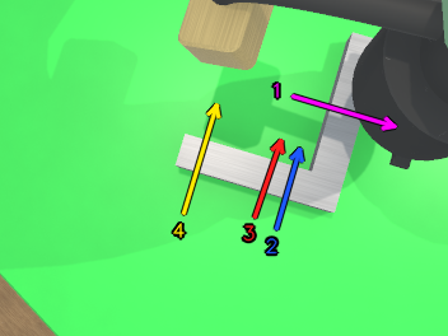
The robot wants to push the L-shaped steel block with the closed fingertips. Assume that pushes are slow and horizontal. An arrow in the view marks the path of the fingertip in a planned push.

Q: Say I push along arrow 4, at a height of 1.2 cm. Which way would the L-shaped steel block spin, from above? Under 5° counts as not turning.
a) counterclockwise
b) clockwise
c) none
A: b

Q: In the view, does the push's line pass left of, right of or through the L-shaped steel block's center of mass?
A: Left of it

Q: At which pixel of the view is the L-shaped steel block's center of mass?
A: (299, 143)

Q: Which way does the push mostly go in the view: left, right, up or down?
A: up

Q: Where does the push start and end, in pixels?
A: From (183, 213) to (216, 105)
